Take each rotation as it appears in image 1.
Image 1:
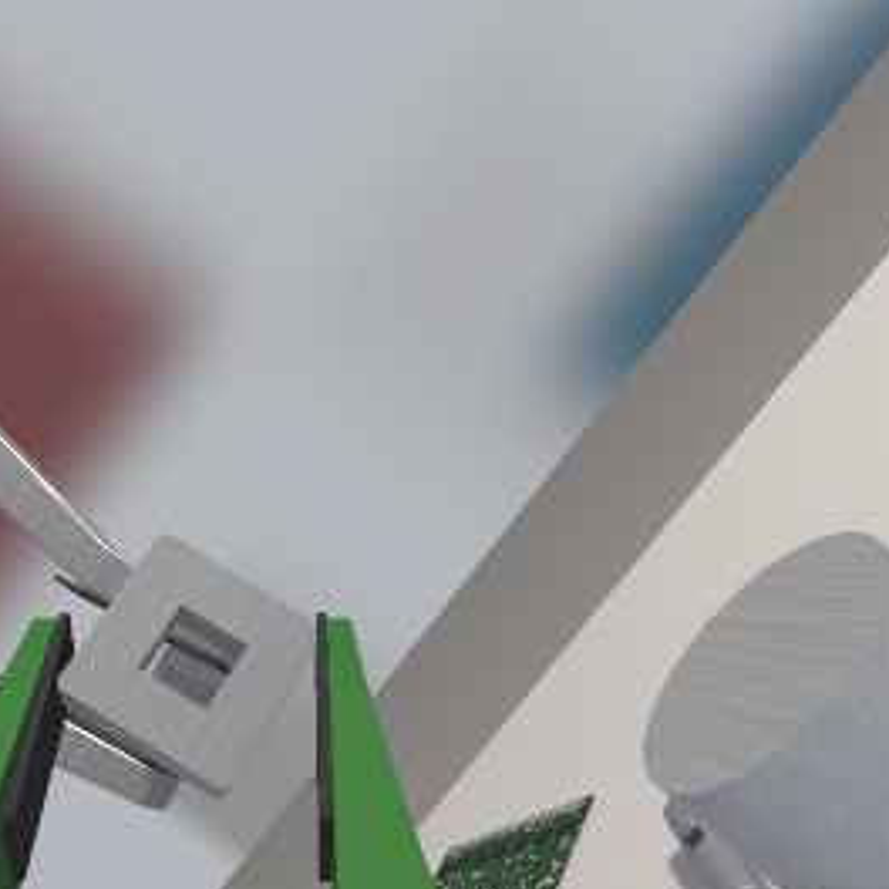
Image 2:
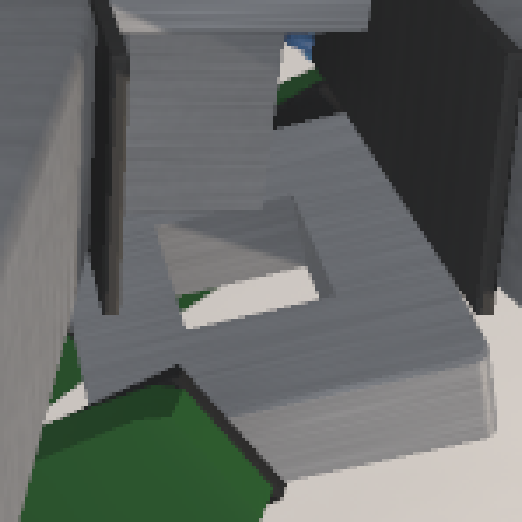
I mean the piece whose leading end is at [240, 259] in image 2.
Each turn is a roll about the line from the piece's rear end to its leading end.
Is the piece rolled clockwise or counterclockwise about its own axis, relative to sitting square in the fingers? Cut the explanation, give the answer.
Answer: clockwise
